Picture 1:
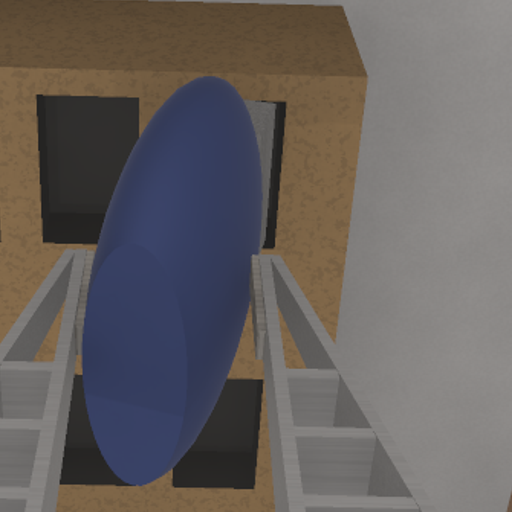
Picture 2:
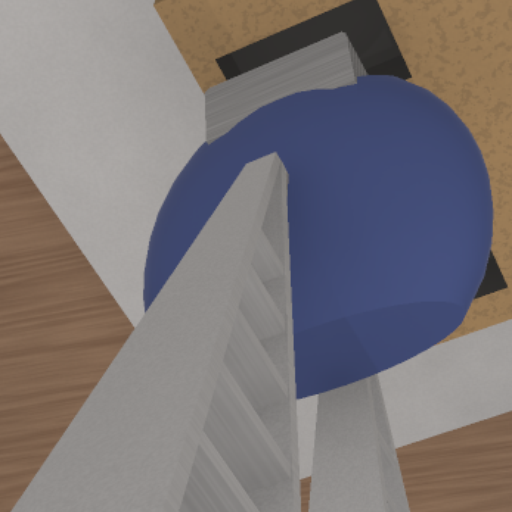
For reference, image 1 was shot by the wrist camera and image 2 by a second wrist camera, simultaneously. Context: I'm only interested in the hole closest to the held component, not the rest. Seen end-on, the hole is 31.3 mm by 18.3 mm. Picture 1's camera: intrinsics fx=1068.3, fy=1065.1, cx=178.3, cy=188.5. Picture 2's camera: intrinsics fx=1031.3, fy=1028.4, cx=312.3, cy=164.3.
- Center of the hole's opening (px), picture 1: [231, 176]
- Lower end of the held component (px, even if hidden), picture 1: [232, 164]
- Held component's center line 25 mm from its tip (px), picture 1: [198, 235]
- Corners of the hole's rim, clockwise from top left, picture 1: [183, 98], [286, 101], [274, 249], [179, 246]
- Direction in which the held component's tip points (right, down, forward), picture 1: [0.26, -0.48, 0.84]
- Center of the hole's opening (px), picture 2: [314, 68]
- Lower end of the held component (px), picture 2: [290, 87]
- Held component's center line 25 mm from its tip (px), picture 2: [303, 181]
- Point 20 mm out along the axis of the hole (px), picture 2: [312, 117]
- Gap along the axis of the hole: 0.0038 m
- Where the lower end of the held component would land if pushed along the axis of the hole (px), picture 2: [291, 78]
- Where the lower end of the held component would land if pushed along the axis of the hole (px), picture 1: [231, 154]
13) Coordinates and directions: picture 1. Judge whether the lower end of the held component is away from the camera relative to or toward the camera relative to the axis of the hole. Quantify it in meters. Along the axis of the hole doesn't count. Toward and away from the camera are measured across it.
0.0046 m toward
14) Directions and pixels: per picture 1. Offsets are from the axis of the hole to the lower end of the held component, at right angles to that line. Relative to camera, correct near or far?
Far
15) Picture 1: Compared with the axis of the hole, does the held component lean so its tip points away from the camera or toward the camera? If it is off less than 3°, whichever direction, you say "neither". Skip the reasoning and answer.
neither
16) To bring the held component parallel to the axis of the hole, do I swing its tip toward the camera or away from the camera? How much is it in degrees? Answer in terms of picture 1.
1° toward
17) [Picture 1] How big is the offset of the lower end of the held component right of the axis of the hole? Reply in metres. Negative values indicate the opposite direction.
0.0004
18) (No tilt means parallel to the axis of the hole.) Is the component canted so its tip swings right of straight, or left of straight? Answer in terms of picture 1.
Right
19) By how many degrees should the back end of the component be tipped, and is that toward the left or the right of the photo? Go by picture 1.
14°, toward the right.
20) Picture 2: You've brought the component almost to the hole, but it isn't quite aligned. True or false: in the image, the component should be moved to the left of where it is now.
False
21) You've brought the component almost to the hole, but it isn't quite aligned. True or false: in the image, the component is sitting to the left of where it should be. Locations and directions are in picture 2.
True
